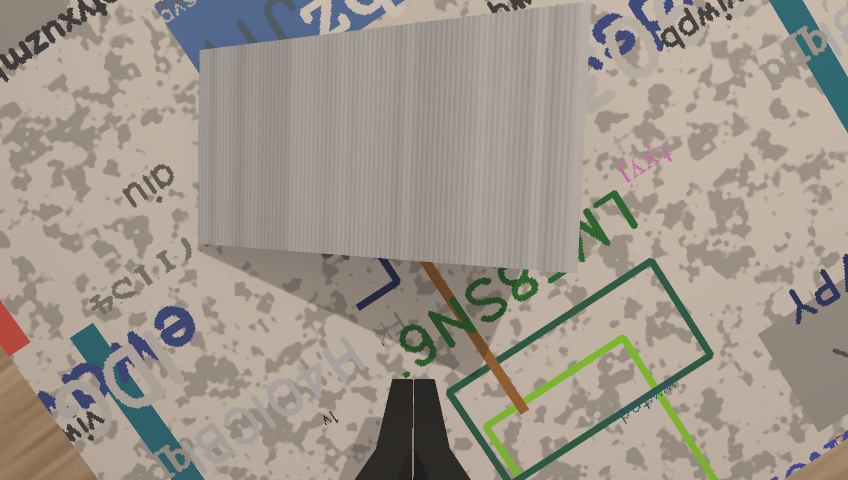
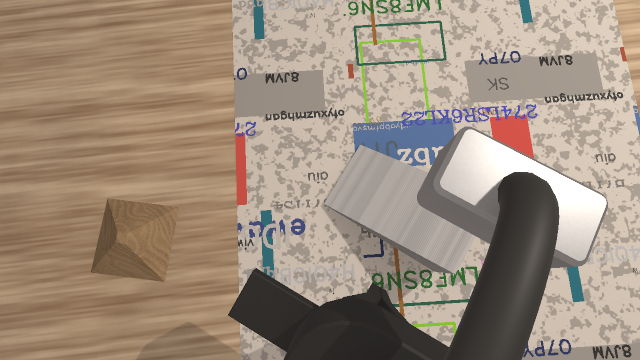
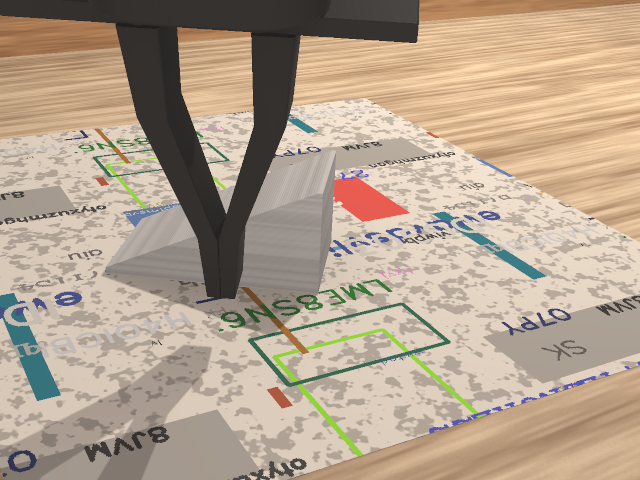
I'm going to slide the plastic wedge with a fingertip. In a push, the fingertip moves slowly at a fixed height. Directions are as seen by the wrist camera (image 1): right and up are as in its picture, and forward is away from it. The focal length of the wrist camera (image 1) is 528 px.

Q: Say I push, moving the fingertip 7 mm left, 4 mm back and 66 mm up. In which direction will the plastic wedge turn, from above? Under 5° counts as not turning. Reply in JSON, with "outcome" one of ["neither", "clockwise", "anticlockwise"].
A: {"outcome": "clockwise"}
